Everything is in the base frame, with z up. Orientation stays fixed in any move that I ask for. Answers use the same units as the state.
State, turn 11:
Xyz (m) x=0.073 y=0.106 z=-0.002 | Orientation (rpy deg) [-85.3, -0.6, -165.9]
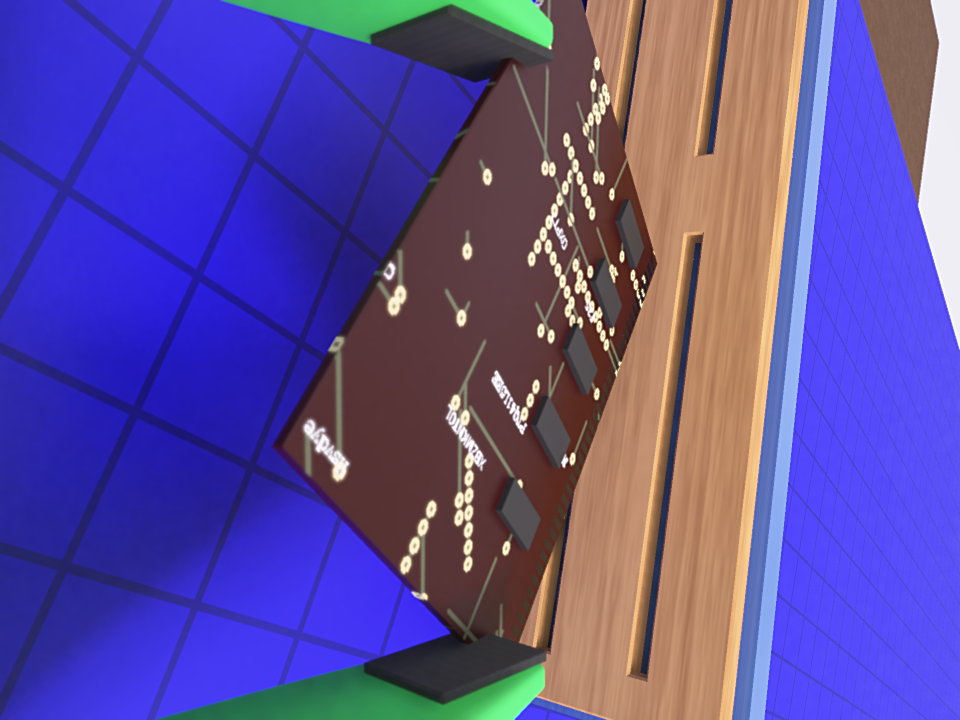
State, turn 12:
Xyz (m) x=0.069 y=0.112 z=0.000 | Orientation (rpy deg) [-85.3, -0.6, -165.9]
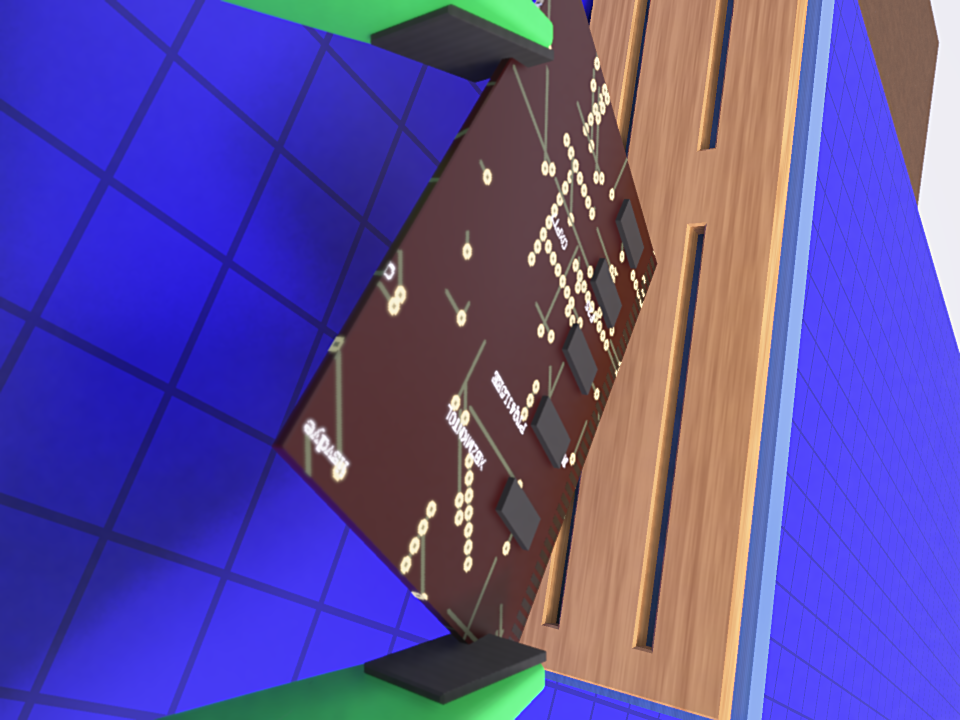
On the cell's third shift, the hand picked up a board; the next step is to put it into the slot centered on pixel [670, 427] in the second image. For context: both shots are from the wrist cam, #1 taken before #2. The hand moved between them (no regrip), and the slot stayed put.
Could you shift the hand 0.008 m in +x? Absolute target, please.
x=0.077 y=0.112 z=0.000

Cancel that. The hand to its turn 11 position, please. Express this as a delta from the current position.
x=0.004 y=-0.006 z=-0.002
